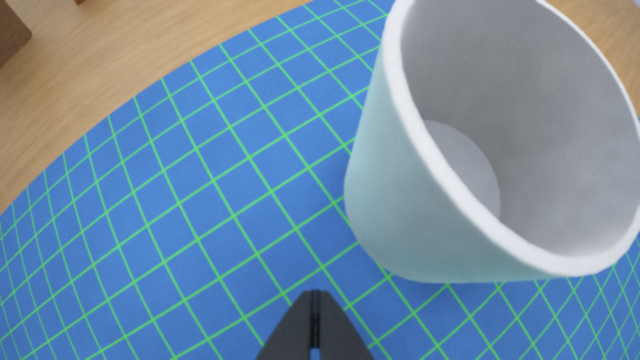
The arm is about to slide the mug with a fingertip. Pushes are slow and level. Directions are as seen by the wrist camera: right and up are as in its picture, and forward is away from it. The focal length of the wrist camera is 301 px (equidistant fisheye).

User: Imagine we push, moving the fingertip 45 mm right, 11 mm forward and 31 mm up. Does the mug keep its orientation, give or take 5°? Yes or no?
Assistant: Yes
